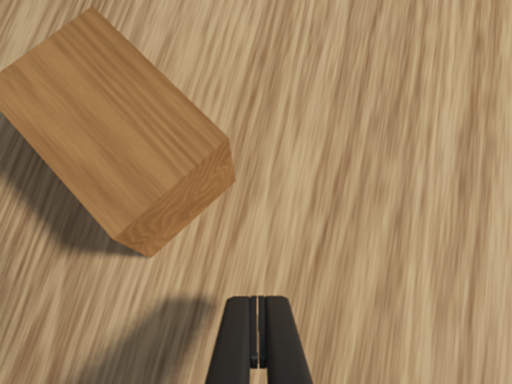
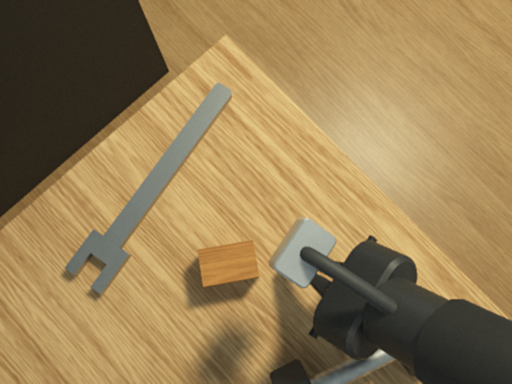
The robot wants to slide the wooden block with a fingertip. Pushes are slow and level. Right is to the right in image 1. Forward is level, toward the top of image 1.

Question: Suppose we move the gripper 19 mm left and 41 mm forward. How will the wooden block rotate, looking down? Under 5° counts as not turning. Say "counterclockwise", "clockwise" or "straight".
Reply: counterclockwise
